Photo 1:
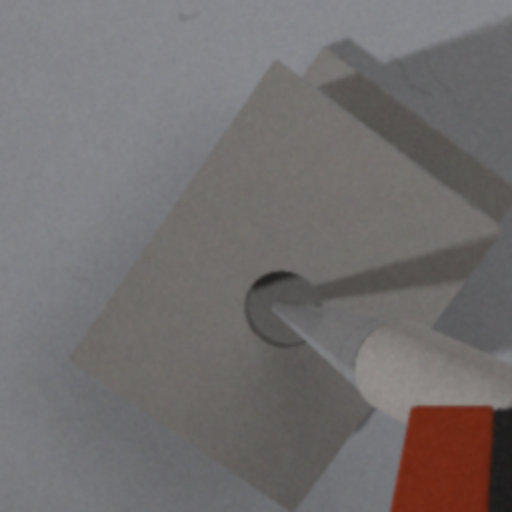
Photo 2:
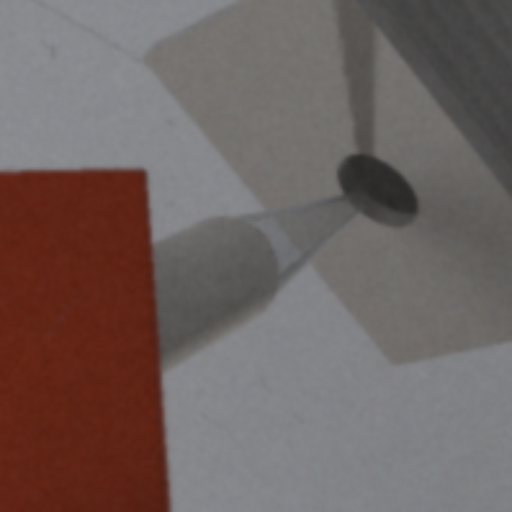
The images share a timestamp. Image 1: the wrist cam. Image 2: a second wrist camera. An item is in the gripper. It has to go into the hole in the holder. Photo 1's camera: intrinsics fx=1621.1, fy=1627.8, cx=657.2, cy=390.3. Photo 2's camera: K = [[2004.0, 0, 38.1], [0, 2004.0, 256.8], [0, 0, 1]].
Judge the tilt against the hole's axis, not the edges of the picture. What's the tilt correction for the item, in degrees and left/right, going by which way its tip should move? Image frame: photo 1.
34° right

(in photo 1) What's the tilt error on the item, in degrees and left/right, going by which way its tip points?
34° left

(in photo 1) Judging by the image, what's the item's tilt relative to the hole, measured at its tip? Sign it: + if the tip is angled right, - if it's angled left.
-34°

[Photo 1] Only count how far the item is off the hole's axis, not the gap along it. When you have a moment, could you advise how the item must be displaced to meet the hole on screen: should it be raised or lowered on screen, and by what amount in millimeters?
Lowered, 0.6 mm

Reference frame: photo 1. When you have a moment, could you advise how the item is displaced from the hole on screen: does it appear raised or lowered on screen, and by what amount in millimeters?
Raised, 0.6 mm

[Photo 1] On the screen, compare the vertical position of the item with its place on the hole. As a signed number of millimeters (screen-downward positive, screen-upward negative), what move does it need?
+0.6 mm
